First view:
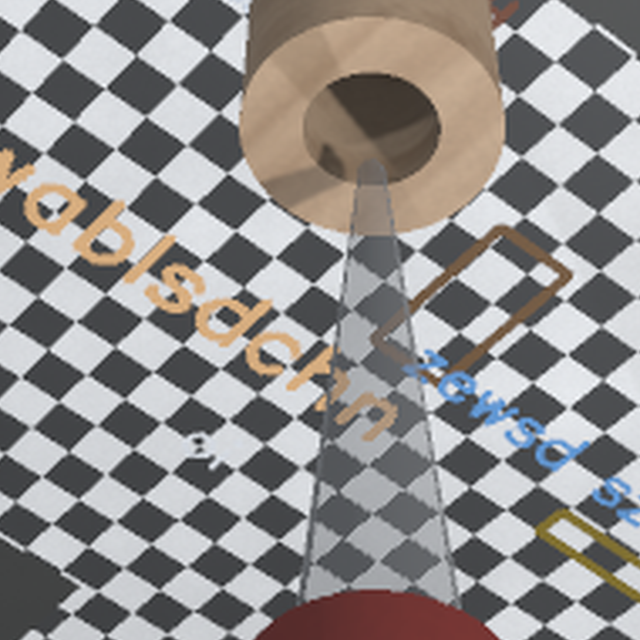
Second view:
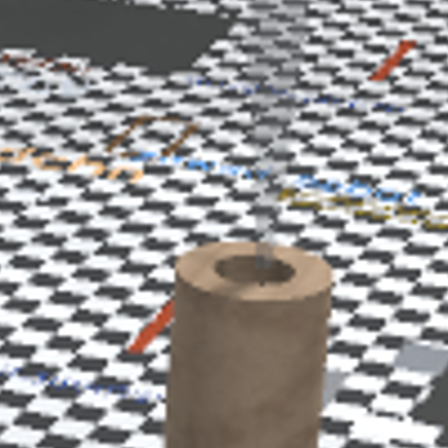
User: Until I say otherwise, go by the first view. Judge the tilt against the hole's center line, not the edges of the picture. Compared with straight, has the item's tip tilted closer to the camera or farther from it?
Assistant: Farther from the camera.
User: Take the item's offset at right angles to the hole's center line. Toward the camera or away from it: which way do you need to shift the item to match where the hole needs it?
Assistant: Toward
